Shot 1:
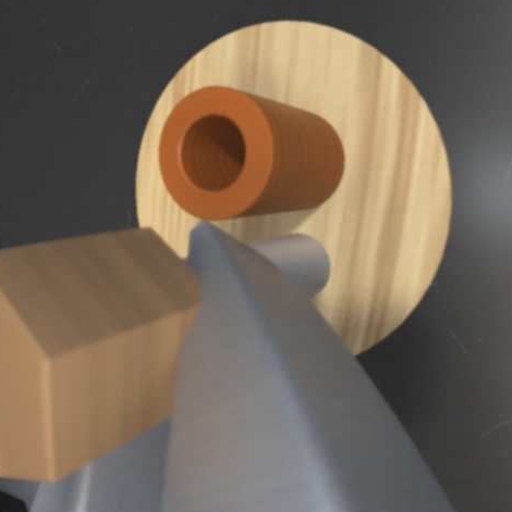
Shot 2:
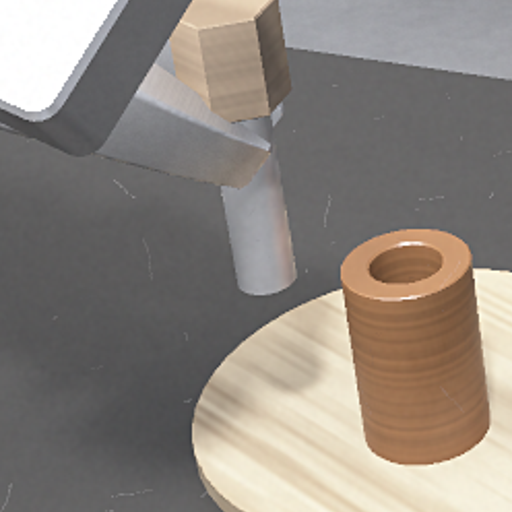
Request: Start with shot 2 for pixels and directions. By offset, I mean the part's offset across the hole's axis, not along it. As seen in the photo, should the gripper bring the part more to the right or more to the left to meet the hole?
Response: It should bring it more to the right.
